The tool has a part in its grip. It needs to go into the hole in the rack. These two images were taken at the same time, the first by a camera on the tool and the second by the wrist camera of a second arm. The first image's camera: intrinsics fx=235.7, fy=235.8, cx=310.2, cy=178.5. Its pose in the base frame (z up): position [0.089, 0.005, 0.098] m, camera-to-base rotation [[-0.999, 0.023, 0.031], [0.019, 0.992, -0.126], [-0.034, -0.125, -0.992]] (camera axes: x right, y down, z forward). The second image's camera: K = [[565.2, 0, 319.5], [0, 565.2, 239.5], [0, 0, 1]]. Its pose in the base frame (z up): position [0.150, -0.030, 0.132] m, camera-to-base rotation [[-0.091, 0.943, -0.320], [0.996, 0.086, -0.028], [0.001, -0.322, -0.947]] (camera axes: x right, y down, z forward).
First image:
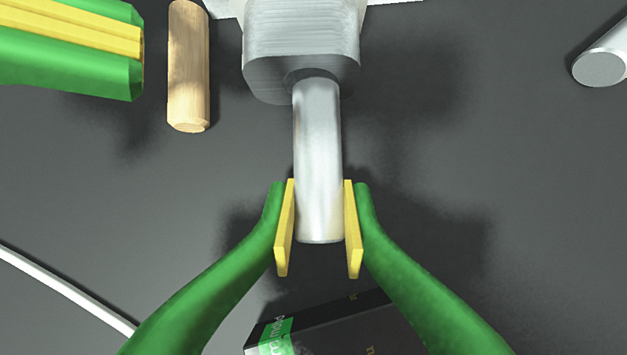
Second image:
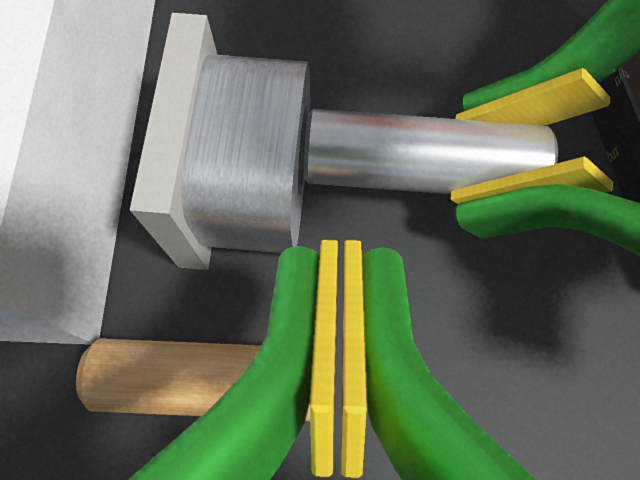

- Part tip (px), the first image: (315, 87)
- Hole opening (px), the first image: (310, 84)
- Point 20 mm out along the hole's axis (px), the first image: (311, 138)
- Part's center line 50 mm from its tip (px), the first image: (319, 229)
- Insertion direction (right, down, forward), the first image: [-0.02, -0.99, 0.13]
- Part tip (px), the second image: (306, 146)
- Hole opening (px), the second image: (302, 151)
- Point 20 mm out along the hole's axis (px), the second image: (392, 158)
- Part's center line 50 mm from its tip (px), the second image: (528, 162)
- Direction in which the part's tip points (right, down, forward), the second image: [-1.00, -0.08, 0.03]
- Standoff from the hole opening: 0.7 mm
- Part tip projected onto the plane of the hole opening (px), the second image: (303, 145)
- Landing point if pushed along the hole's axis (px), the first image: (315, 85)
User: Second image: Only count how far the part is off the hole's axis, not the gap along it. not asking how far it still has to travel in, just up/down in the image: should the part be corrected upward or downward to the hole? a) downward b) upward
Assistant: a
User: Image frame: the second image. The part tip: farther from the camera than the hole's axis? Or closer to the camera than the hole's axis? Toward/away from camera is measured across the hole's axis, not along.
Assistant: Farther
